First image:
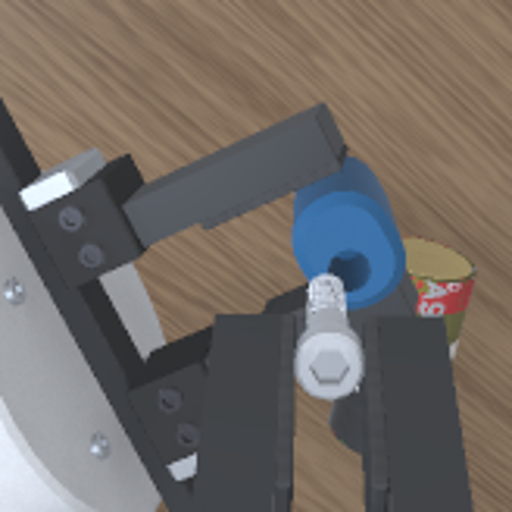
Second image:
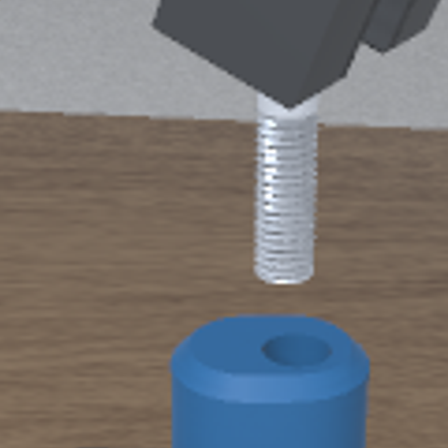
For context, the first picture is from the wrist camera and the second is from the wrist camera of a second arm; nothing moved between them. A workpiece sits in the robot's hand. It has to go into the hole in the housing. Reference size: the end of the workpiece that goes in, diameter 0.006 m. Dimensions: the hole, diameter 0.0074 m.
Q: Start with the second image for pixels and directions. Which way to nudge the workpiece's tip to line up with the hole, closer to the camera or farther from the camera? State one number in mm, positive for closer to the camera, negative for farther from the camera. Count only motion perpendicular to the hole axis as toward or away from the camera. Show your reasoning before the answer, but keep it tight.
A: The second image: tip at [284, 272], hole at [296, 350]
The first image: tip at [326, 291], hole at [349, 270]
Let g be the gap along the axis, d the offset away from the second image's camera, and s the offset to the right in the second image
s ≈ -1.5 mm
In the second image it looks 7.6 mm out along the axis: 0.88 g + 0.47 d = 7.6
In the first image it looks -4.2 mm across the axis (right is positive): 0.96 d + 0.28 s = -4.2
Solving: g = 10.7 mm, d = -3.9 mm
Answer: -3.9
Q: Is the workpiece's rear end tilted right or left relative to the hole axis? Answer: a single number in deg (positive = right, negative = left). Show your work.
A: Tip at [284, 272]
10 mm back along its center line: [286, 178]
If it were straight, that would be at [287, 178]
The difference has a component of 0.9 px left
At about 10.34 px/mm, that's 0.9 / 10.34 = 0.1 mm
Its rear end leans asin(0.1 / 10) = 1° that way, so its tip points right
Answer: -1
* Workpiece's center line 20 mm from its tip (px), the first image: [328, 332]
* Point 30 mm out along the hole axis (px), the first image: [357, 330]
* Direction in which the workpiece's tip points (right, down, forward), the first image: [-0.02, -0.14, 0.99]
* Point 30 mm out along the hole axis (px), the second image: [305, 74]
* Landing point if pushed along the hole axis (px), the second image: [281, 367]
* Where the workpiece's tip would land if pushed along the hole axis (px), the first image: [325, 272]
